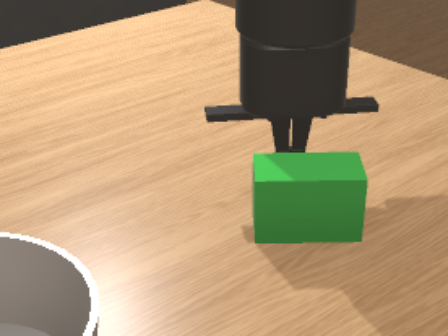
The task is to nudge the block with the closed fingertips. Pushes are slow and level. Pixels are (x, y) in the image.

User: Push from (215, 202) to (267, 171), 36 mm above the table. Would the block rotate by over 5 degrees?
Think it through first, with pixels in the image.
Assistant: In the image, it goes mostly right.
The center of mass is at (306, 197). Projected to the push's height, it's at (307, 178).
The push's line passes above the center of mass.
Pushing right, above the center of mass, turns it clockwise.
Answer: Yes
